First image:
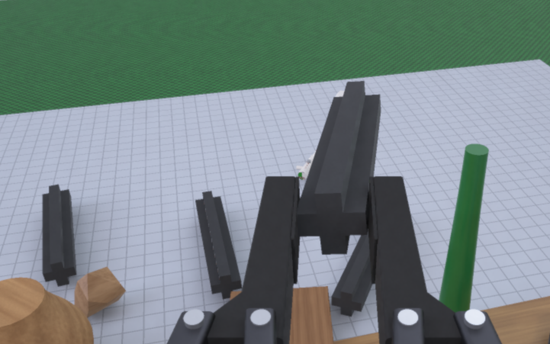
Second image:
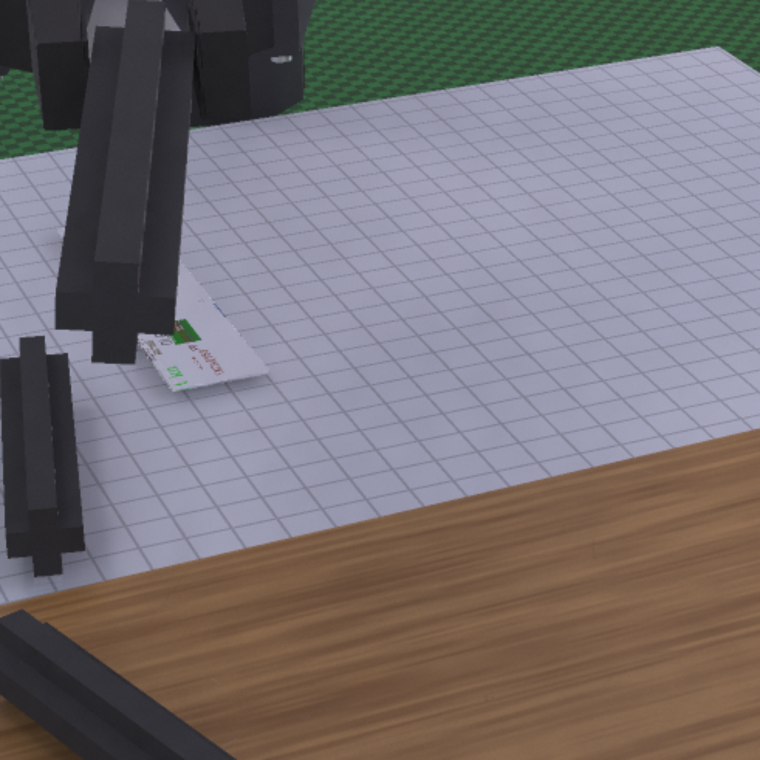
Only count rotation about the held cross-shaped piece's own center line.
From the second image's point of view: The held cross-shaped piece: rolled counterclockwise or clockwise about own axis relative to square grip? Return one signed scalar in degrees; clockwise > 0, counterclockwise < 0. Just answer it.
+5.4
